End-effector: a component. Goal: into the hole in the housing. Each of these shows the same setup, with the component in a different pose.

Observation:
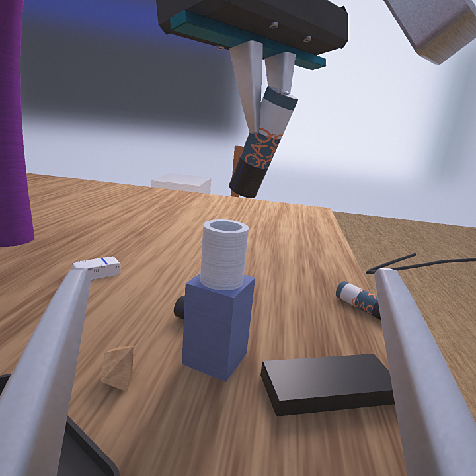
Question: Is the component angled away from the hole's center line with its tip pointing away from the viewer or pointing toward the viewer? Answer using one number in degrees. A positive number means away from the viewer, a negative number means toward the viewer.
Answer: +13

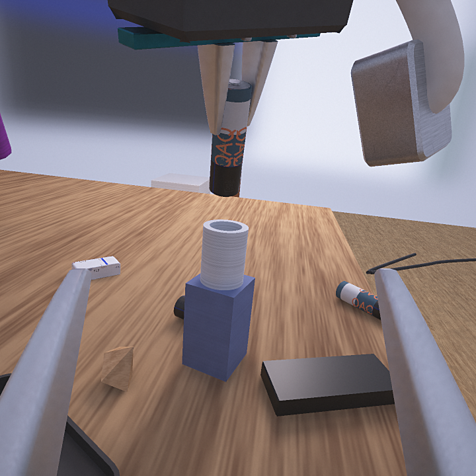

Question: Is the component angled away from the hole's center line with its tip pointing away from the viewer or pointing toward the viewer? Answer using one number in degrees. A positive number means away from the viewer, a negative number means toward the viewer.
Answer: +21

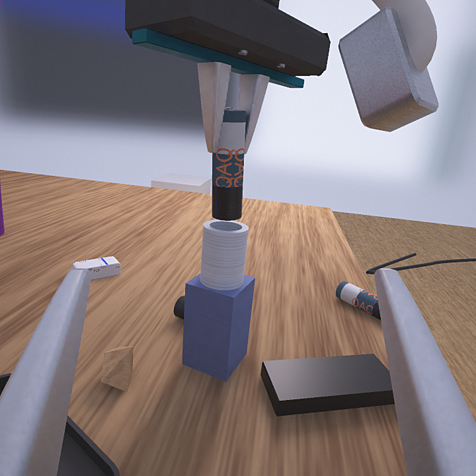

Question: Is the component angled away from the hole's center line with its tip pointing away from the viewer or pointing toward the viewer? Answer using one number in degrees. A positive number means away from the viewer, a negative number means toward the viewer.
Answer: +3

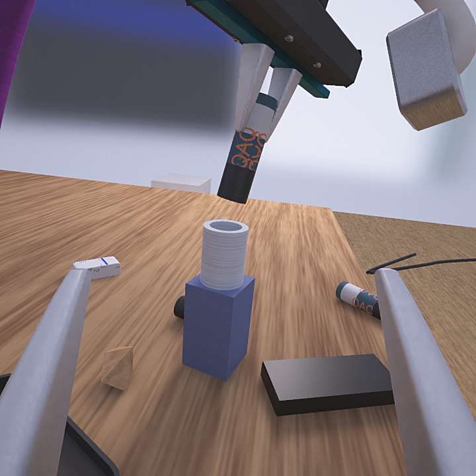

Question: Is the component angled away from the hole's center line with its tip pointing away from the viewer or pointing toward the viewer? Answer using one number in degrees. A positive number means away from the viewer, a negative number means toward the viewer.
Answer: -7

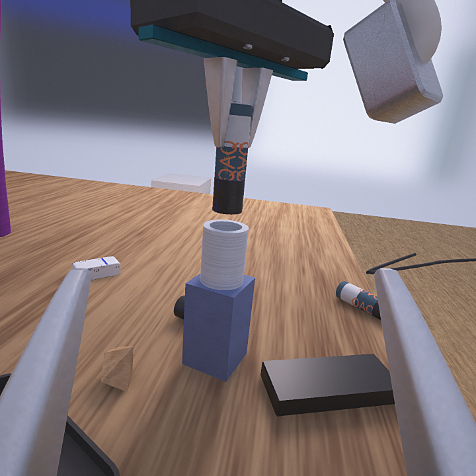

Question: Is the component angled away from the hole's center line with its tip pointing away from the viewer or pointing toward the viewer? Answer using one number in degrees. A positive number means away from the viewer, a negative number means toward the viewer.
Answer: 0

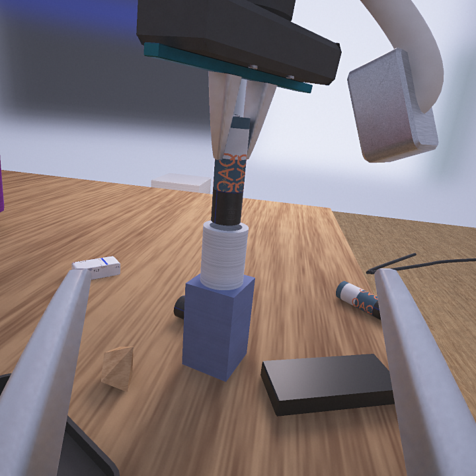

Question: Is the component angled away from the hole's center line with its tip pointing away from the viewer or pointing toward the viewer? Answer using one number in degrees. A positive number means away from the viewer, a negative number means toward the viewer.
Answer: 0

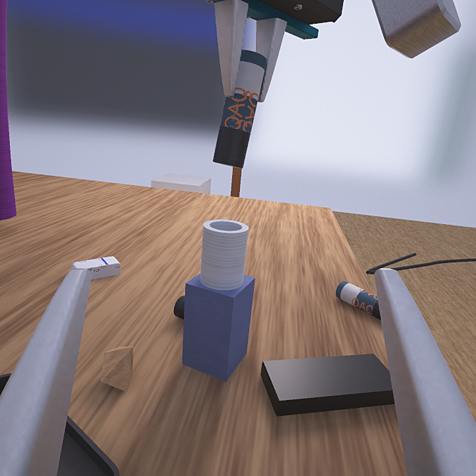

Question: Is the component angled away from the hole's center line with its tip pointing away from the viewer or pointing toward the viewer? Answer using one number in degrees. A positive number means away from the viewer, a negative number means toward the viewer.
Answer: -8

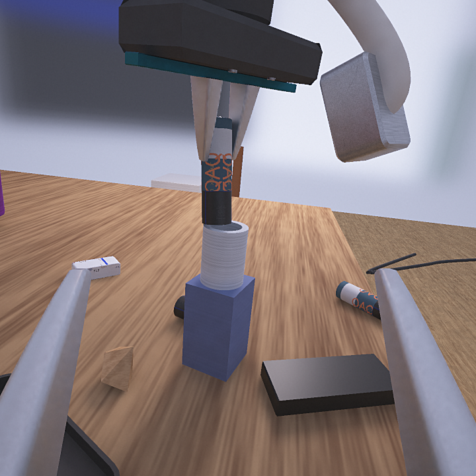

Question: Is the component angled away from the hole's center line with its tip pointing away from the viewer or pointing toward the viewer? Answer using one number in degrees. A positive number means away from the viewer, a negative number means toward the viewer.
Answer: -8
